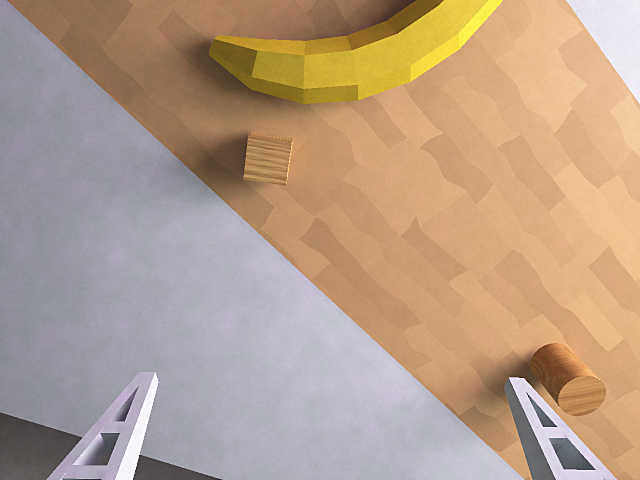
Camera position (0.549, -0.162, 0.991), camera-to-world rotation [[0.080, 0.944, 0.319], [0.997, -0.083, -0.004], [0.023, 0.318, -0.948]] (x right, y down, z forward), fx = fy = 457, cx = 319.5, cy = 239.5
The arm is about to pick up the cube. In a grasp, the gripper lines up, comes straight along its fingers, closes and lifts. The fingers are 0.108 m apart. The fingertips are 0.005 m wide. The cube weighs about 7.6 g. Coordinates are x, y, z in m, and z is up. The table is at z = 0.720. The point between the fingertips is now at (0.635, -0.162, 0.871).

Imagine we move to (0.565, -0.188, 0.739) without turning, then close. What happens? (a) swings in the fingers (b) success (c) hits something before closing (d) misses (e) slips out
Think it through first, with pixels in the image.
Open fingertips: (161, 118) and (364, 124)
Their height above the table: 0.019 m
Way in: clear.
Between the pads: nothing. They close 0.003 m to the side of it.
Answer: d

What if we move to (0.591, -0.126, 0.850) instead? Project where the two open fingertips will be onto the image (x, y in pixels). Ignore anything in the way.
(263, 211) and (596, 220)

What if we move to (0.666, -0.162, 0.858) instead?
(185, 429) and (487, 432)

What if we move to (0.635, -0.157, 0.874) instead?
(171, 381) and (526, 386)

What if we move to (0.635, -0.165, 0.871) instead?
(146, 377) and (496, 383)

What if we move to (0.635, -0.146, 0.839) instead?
(227, 322) and (515, 327)

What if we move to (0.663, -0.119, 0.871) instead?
(305, 438) and (631, 442)

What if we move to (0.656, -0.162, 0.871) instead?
(169, 433) and (502, 437)

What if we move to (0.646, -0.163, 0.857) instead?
(172, 380) and (485, 385)
